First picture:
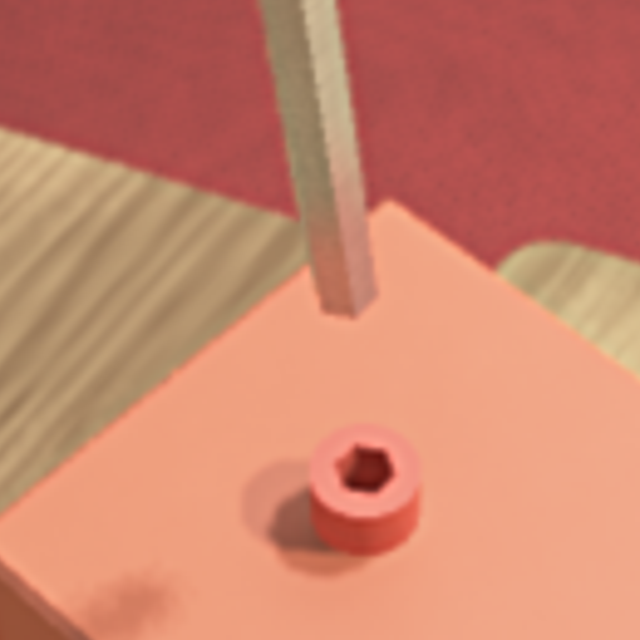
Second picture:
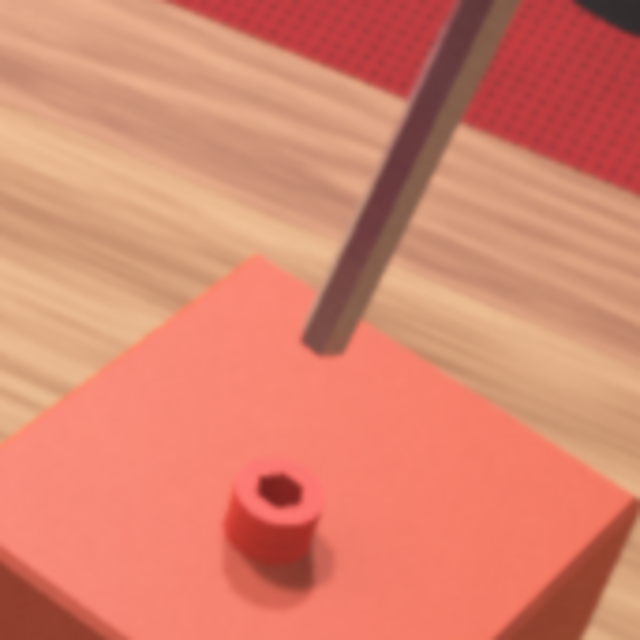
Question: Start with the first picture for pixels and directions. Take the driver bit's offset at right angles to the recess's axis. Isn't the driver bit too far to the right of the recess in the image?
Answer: No
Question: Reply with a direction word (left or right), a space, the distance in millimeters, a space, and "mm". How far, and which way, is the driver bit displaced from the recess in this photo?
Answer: left 1.4 mm
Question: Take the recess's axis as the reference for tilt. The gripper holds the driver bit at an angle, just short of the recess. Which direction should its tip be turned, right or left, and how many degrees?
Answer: Left, 5 degrees
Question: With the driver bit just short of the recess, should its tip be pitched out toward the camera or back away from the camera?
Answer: Out toward the camera
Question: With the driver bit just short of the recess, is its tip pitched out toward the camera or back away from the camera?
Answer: Back away from the camera
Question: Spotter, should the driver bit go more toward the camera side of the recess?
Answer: Yes
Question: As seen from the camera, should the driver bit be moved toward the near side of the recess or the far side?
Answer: near
